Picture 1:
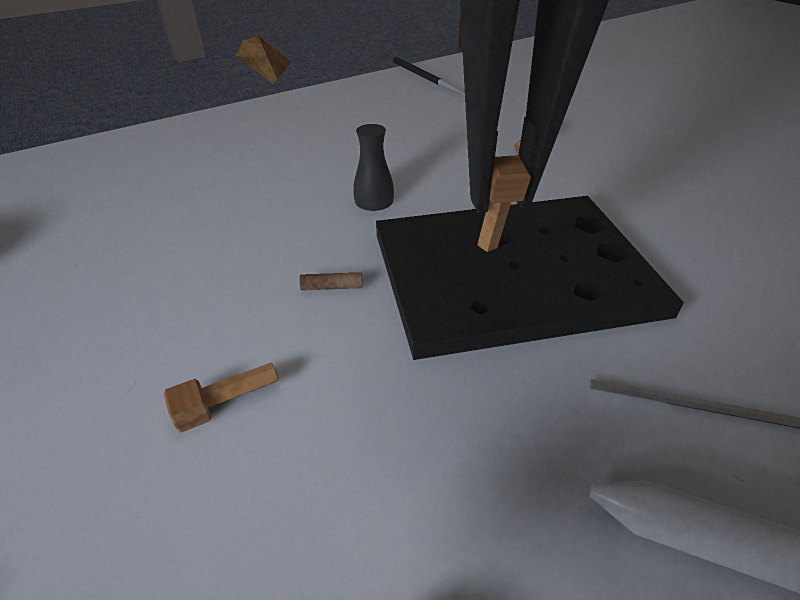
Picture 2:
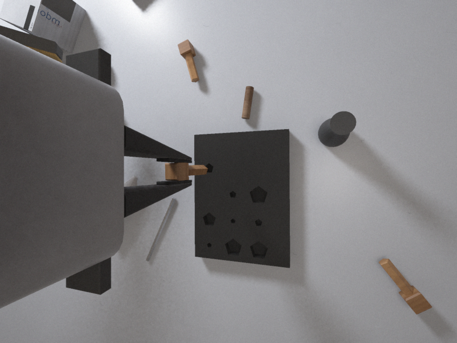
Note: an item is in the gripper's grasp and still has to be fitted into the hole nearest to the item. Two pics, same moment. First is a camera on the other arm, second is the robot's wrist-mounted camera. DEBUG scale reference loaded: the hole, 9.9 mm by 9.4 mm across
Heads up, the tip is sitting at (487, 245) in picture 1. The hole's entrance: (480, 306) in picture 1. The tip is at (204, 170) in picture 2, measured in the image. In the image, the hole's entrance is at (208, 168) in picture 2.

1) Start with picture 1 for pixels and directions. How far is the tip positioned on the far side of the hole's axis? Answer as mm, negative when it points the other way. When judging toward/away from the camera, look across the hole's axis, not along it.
7.4
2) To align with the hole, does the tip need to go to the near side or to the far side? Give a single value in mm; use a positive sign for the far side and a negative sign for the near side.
-7.4
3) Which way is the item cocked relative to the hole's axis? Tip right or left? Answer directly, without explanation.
Left
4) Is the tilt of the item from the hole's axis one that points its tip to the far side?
Yes
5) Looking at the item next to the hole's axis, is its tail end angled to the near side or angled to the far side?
Near side
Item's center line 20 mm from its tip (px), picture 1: (497, 209)
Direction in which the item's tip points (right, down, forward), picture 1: [-0.06, 0.61, 0.79]
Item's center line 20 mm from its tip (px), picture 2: (189, 170)
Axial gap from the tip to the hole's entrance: 28.6 mm
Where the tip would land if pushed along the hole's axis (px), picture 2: (215, 170)
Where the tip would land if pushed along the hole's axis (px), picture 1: (480, 295)
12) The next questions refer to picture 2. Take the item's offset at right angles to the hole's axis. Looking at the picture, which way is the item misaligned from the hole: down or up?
Down
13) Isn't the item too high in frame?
No
